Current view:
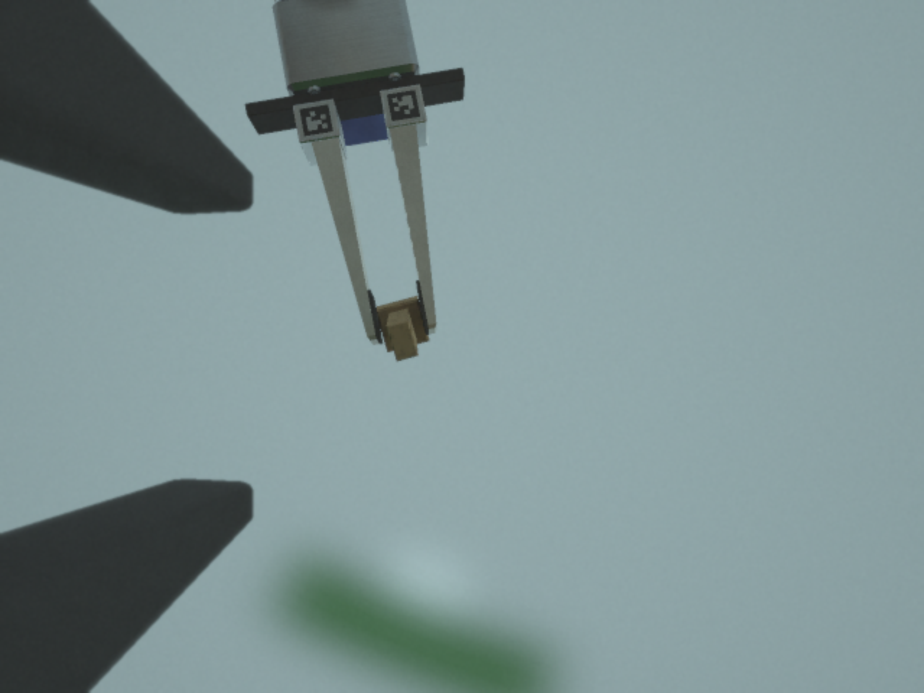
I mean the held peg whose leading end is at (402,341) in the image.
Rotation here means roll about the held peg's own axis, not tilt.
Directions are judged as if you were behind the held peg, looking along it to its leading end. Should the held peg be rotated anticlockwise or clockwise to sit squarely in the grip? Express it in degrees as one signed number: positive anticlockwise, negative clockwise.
5

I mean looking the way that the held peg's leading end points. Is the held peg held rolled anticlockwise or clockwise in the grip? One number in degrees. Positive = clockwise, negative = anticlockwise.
5
